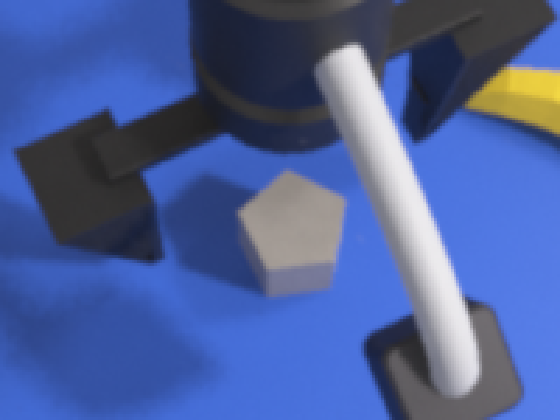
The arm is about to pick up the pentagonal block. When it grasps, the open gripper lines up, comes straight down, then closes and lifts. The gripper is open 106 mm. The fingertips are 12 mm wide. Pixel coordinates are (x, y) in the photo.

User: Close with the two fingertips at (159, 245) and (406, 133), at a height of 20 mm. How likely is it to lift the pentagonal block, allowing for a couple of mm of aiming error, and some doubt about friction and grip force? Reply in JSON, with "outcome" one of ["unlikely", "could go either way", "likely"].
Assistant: {"outcome": "could go either way"}
